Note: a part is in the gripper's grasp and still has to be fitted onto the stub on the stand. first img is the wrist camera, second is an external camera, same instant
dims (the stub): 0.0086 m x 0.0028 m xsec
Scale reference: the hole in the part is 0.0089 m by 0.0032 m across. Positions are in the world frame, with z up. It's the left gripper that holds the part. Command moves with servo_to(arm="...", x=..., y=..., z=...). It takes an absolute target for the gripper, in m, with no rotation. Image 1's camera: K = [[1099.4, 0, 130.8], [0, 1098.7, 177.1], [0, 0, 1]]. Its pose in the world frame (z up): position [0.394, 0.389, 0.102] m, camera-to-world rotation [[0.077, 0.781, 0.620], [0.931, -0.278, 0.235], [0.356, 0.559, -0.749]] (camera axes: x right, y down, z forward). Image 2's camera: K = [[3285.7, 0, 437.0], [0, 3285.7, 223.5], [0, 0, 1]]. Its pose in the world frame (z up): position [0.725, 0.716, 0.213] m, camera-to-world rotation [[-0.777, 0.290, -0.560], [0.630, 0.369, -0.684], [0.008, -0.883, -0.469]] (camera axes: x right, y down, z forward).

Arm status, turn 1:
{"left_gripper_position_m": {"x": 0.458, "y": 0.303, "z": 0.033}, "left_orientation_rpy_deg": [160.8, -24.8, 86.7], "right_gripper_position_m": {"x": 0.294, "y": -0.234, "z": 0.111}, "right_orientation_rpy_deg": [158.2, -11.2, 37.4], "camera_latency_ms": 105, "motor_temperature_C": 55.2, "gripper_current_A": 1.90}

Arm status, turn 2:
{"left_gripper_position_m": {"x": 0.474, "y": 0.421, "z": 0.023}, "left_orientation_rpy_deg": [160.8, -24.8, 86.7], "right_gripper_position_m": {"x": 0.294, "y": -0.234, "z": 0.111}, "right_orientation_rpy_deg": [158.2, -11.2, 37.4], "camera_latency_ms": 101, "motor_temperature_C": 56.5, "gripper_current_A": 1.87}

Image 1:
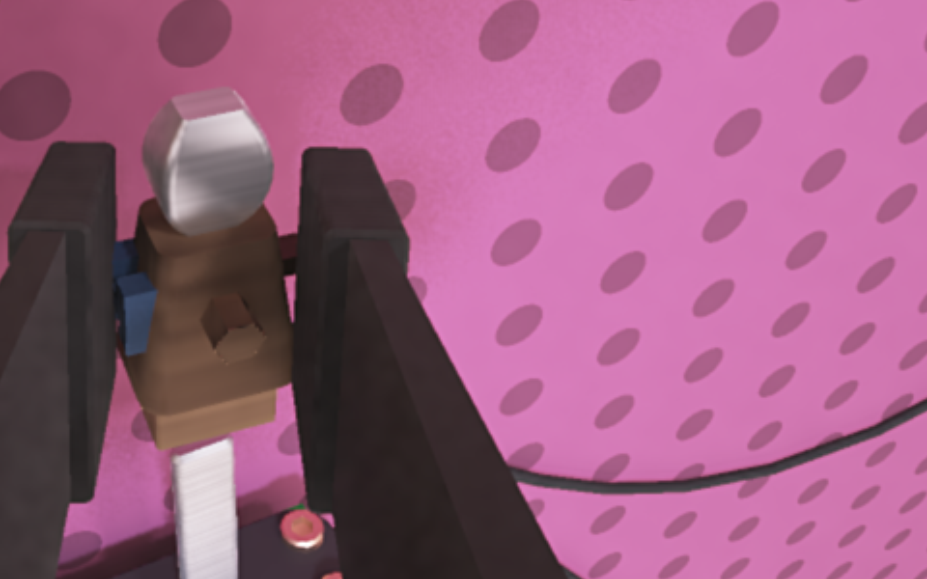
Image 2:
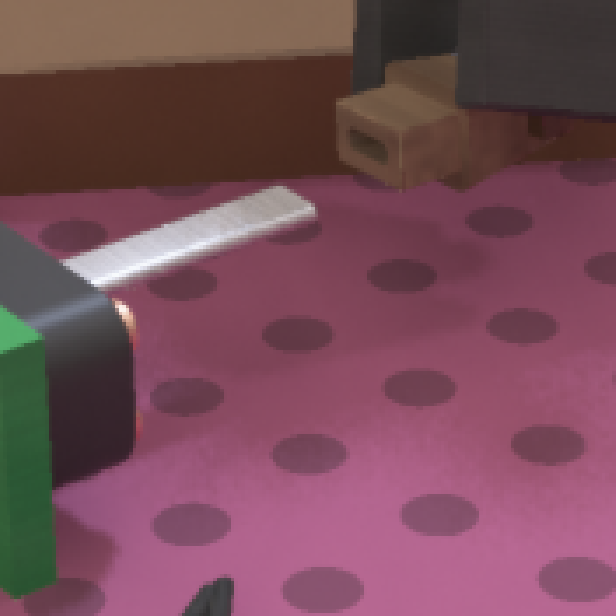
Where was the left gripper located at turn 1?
{"x": 0.458, "y": 0.303, "z": 0.033}
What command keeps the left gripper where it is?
servo_to(arm="left", x=0.474, y=0.421, z=0.023)
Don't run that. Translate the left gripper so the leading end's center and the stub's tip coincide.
servo_to(arm="left", x=0.485, y=0.422, z=0.019)
